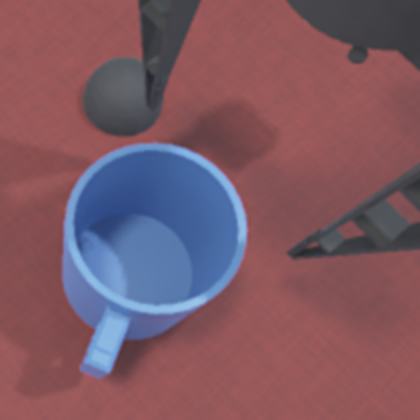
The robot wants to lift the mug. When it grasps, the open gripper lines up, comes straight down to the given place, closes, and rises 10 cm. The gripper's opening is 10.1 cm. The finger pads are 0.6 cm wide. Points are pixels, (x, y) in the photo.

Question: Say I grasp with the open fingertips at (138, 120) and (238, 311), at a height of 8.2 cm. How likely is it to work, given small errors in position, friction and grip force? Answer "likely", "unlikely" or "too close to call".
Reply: too close to call
